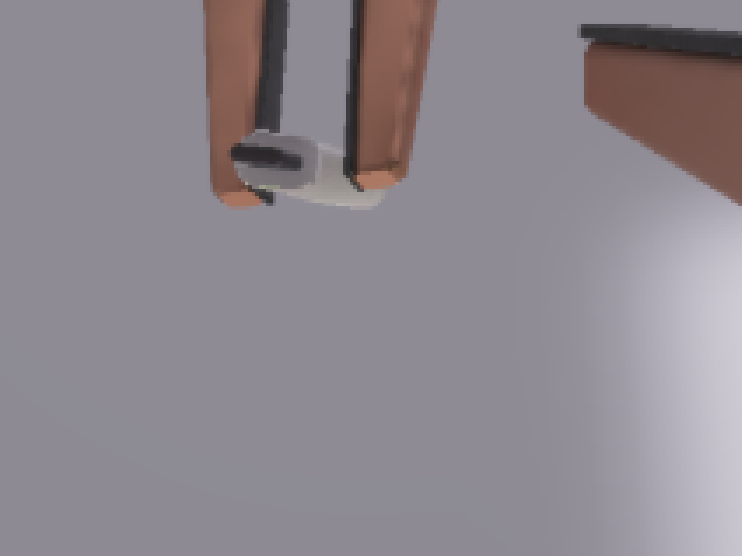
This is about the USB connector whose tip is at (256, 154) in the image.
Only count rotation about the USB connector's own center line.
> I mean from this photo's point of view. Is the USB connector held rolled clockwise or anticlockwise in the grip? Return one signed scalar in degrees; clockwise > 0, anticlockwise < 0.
14

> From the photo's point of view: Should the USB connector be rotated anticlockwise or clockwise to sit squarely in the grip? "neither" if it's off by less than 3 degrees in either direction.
anticlockwise

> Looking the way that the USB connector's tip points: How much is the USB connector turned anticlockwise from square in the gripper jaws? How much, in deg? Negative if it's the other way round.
14

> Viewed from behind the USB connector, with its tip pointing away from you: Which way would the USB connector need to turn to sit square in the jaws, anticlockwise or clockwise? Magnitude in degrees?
14 degrees clockwise
